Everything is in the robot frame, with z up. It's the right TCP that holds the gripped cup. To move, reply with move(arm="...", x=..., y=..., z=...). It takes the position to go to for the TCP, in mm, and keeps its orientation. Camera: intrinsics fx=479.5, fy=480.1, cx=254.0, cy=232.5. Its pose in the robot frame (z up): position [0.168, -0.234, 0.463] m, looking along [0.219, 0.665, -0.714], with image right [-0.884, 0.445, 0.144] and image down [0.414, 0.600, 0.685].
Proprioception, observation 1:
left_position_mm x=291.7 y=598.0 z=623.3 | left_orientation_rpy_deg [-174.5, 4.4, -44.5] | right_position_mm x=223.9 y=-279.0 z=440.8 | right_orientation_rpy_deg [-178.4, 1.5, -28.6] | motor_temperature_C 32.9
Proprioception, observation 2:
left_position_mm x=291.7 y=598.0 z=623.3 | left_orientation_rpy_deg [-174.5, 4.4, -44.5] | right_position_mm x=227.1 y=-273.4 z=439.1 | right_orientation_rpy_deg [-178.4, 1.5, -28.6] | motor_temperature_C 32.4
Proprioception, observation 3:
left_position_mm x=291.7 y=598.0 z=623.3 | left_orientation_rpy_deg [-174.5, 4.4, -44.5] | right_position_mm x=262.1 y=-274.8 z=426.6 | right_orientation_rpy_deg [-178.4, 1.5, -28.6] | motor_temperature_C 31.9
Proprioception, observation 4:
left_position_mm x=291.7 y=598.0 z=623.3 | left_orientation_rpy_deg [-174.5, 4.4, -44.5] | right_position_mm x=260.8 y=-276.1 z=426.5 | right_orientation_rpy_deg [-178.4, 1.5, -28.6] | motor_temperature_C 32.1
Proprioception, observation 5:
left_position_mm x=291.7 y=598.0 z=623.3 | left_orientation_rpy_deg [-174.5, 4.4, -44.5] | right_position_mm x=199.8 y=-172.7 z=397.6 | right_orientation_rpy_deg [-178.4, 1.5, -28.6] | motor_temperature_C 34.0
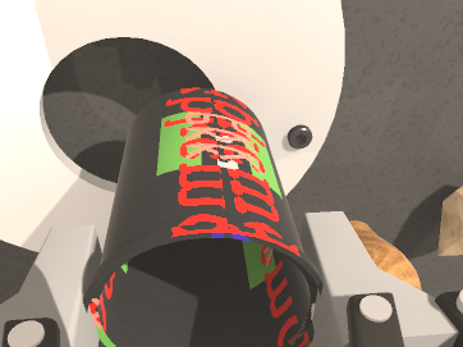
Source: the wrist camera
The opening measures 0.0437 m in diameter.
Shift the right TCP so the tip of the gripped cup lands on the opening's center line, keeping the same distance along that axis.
move(arm="right", x=210.3, y=-184.3, z=397.6)

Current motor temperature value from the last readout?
34.0 C

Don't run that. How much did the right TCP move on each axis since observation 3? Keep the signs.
x=-62.3 y=102.1 z=-29.0

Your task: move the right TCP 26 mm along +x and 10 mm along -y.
move(arm="right", x=225.8, y=-182.7, z=397.6)
